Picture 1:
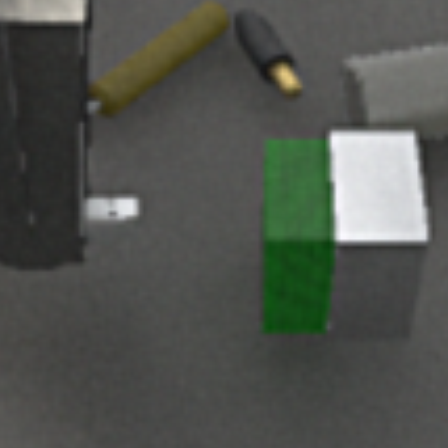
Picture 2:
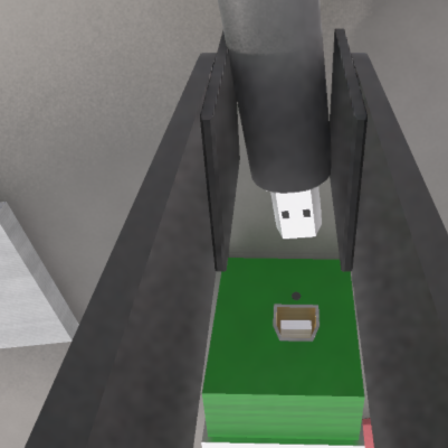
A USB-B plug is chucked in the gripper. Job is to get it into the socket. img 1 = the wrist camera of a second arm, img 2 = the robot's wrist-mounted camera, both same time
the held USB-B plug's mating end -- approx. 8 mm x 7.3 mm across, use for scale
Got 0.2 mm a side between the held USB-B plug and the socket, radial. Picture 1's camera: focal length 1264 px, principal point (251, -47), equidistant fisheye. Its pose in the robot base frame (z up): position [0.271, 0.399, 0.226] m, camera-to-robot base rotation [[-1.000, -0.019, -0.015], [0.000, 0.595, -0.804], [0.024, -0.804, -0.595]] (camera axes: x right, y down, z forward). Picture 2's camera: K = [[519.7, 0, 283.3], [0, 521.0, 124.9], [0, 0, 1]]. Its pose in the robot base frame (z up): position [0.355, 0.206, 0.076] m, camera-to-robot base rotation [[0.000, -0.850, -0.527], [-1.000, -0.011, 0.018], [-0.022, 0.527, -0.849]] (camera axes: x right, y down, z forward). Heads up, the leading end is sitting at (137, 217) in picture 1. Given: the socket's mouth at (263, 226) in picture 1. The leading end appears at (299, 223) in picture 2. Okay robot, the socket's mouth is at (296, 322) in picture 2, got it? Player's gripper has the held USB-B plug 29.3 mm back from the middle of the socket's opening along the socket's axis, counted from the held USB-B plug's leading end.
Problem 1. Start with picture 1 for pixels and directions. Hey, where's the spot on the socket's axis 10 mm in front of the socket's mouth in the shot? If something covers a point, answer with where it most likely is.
(220, 225)

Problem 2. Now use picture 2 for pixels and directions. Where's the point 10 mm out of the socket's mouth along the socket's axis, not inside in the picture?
(296, 289)

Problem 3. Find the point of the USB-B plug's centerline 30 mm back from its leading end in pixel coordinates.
(278, 73)

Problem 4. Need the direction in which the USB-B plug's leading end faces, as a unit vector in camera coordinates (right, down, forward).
[0.11, 0.83, 0.55]

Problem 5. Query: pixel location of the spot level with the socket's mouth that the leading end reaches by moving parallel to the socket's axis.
(297, 329)

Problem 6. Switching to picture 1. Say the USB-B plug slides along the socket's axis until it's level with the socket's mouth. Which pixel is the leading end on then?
(264, 220)

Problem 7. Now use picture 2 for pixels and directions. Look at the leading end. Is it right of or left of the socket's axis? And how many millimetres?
right, 0.2 mm

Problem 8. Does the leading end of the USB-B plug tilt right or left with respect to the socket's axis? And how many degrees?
right, 7 degrees

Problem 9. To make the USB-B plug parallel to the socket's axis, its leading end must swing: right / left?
left

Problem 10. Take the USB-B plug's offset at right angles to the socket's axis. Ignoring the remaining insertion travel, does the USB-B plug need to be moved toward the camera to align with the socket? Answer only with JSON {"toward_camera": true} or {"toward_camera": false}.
{"toward_camera": false}

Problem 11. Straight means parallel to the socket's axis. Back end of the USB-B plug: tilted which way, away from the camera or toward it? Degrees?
Toward the camera, 2°

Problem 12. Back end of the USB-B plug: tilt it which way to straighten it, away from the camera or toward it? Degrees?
Away from the camera, 2°

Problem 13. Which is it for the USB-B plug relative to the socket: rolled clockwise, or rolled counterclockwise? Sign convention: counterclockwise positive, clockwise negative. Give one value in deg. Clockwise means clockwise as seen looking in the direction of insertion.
0
